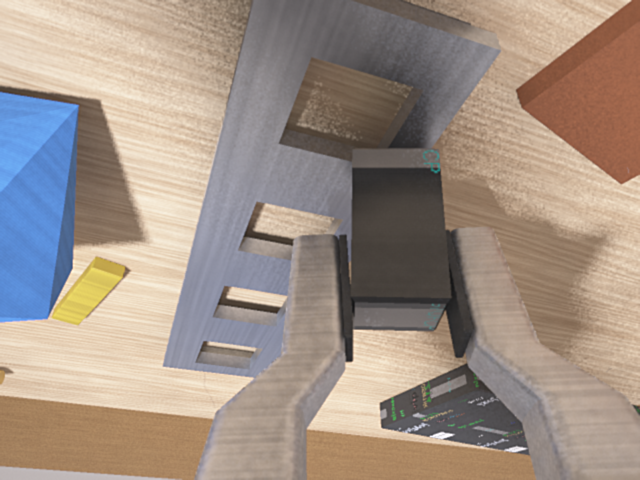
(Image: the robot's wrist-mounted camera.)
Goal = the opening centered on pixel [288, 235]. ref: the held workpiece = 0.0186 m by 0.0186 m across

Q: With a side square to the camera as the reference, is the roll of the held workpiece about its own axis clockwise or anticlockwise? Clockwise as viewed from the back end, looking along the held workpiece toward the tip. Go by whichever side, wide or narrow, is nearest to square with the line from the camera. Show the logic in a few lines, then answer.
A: Across its tip, its midline runs from (355, 170) to (428, 170)
Square to the camera, that would run from (356, 172) to (429, 169)
So it's rolled about 5° clockwise
So: clockwise
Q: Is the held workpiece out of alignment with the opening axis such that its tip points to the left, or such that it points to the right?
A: right
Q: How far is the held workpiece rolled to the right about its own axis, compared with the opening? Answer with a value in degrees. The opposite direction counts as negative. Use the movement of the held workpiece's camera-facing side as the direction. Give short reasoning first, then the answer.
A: Across its tip, its midline runs from (355, 170) to (428, 170)
Matched to the opening, that would run from (358, 162) to (424, 178)
So it's rolled about 22° to the left
So: -22
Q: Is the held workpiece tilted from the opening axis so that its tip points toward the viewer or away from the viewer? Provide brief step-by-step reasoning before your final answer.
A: If it were straight, the held workpiece would be seen about 48° from end-on
It's seen about 55° from end-on
Its back end leans 55 - 48 = 7° away from the viewer, so its tip points toward the viewer
So: toward
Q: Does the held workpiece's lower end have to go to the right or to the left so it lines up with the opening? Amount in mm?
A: left, 27.0 mm
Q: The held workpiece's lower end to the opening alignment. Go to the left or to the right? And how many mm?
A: left, 27.0 mm
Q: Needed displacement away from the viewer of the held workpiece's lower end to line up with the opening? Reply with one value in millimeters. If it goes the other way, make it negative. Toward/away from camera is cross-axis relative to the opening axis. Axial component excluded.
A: 29.9
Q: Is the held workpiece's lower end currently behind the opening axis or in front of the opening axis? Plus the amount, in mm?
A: in front, 29.9 mm
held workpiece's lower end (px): (392, 170)
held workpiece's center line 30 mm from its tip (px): (395, 290)
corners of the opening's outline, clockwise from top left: (256, 201), (343, 219), (315, 264), (237, 250)
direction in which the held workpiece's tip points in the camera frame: [0.04, -0.89, 0.46]
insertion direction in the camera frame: [0.00, -0.82, 0.58]
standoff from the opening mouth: 3.5 mm
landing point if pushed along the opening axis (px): (391, 159)
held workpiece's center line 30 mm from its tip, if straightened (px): (404, 281)
